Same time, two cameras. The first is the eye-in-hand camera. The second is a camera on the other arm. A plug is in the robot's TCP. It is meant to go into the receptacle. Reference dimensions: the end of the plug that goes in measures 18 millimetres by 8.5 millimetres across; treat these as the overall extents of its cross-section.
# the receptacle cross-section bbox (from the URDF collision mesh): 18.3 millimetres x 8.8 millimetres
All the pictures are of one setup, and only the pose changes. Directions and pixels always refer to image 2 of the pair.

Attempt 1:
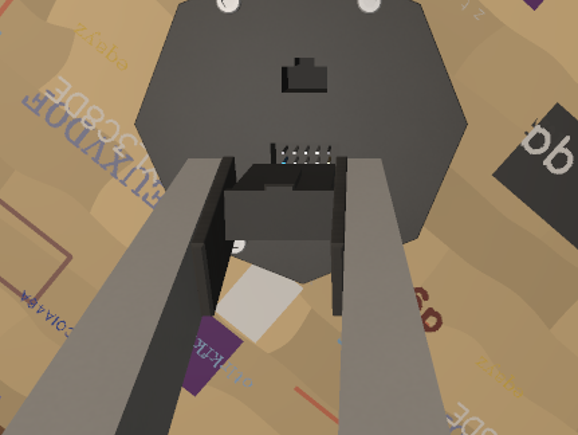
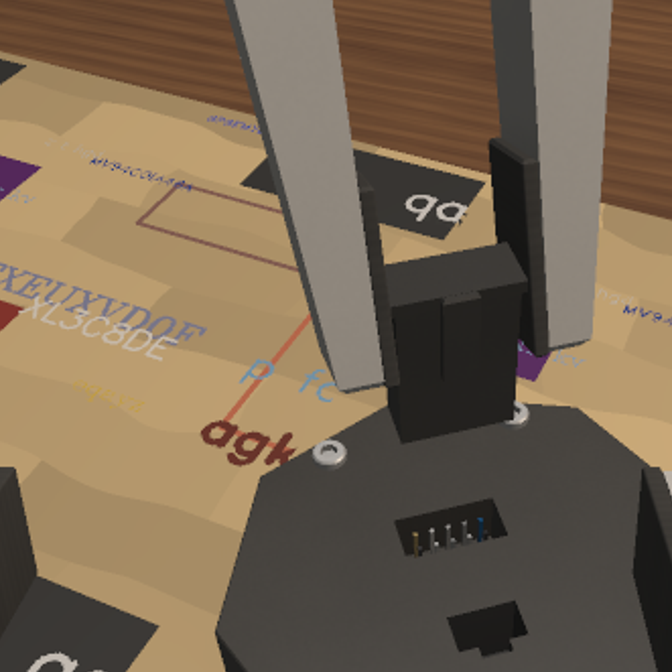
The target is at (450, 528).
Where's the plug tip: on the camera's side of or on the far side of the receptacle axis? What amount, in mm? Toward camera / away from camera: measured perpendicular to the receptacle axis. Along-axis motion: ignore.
0.0 mm
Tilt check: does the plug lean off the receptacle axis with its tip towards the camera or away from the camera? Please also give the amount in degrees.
0 degrees
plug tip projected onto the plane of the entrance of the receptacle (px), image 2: (450, 528)
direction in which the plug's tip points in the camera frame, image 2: [0.00, 0.68, 0.73]

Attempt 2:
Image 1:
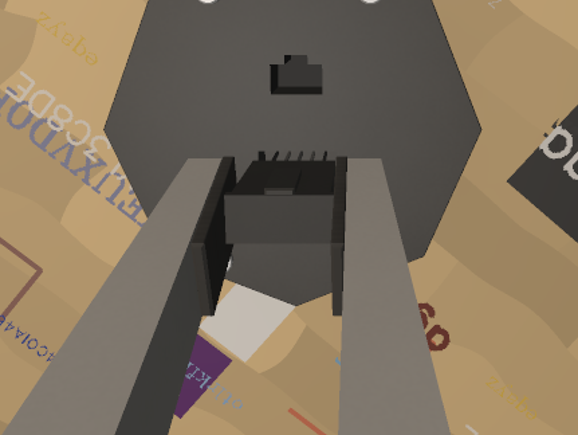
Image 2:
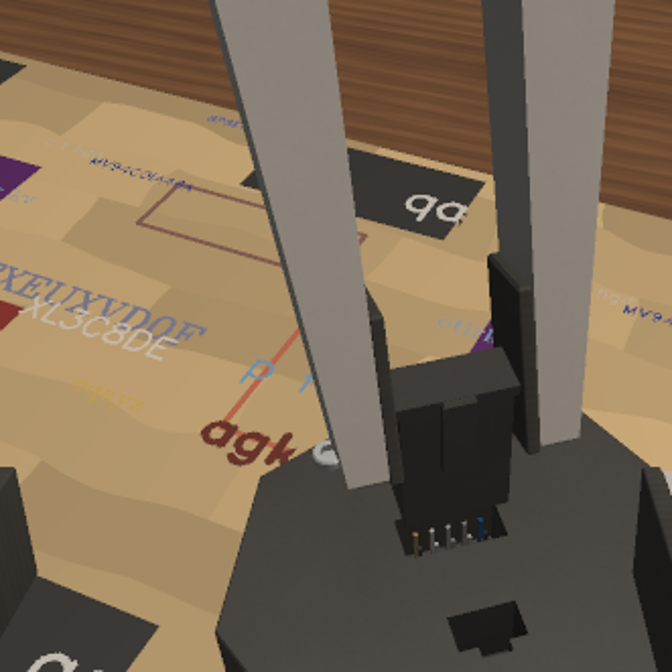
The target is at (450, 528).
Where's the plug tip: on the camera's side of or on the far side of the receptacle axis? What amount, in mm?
0.1 mm to the camera's side
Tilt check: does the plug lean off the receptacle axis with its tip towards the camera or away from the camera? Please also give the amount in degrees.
0 degrees
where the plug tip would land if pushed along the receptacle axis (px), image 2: (450, 528)
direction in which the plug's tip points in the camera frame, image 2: [0.00, 0.69, 0.73]

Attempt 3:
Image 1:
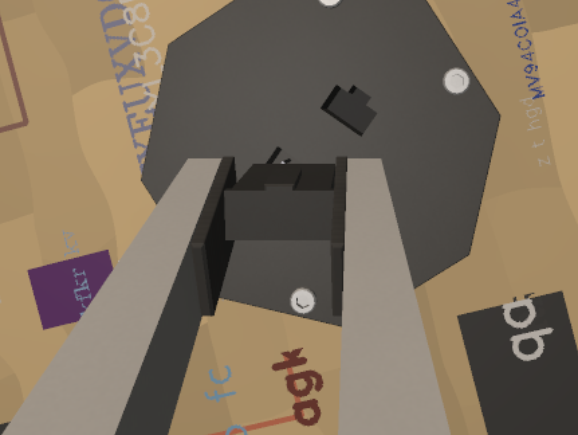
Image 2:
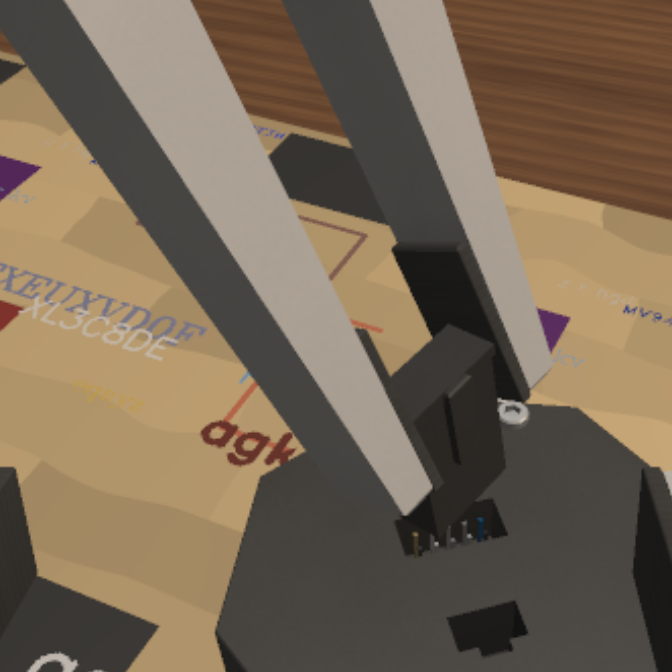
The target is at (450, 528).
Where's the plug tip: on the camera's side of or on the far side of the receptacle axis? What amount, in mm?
1.6 mm to the camera's side
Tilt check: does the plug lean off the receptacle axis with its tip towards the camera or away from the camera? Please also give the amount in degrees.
1 degree towards
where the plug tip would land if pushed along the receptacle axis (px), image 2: (453, 535)
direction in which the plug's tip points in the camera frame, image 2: [0.12, 0.69, 0.71]

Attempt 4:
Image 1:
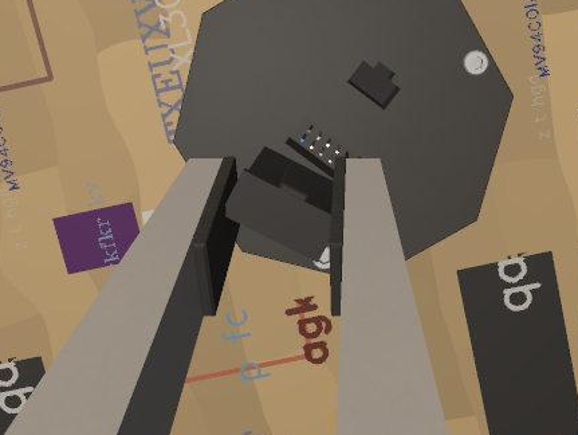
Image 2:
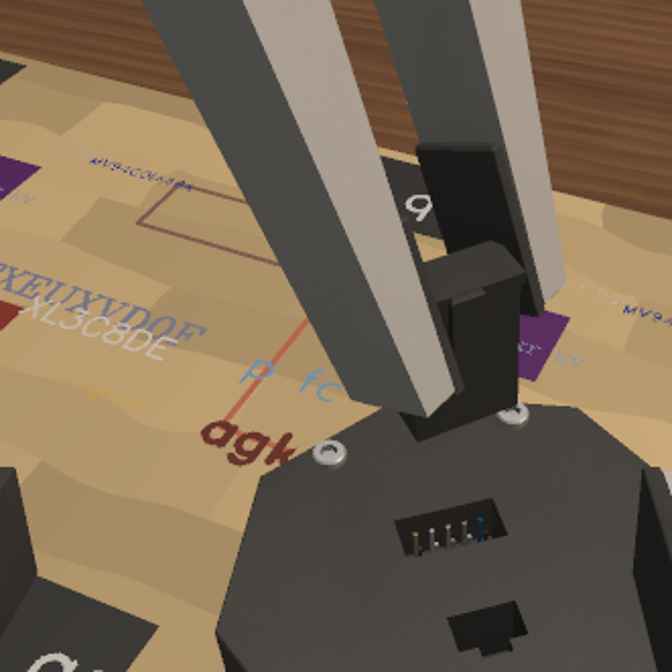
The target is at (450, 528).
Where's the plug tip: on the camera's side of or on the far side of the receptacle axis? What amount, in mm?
6.2 mm to the far side
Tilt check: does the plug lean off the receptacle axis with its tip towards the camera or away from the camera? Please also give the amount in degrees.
0 degrees
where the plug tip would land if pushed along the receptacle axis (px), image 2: (456, 500)
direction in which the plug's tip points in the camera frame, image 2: [0.03, 0.68, 0.73]

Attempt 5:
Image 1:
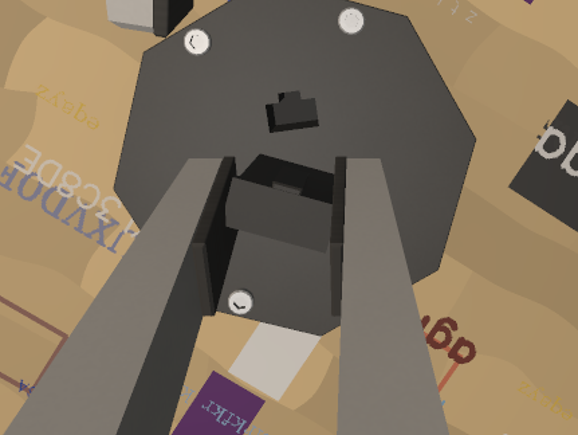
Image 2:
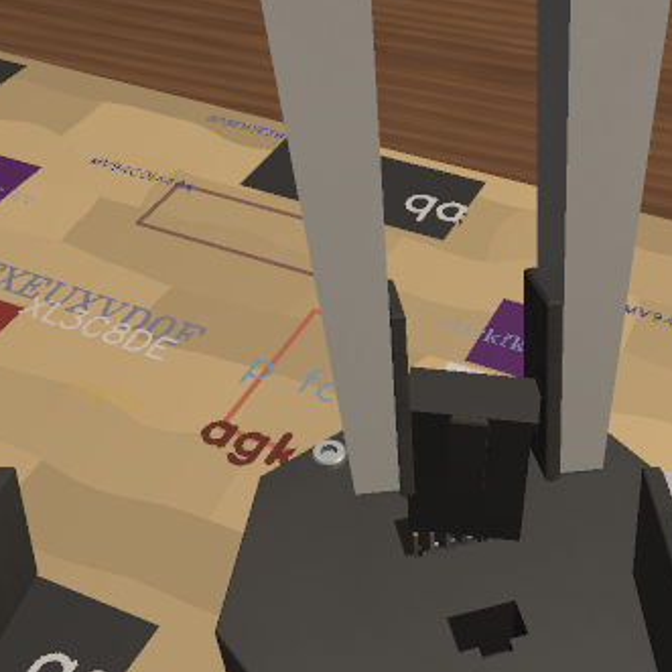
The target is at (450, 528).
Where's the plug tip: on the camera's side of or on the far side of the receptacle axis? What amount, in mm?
6.9 mm to the camera's side
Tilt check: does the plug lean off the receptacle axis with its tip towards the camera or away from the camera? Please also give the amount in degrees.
0 degrees
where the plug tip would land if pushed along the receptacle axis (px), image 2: (465, 560)
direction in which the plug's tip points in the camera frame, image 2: [-0.02, 0.69, 0.73]
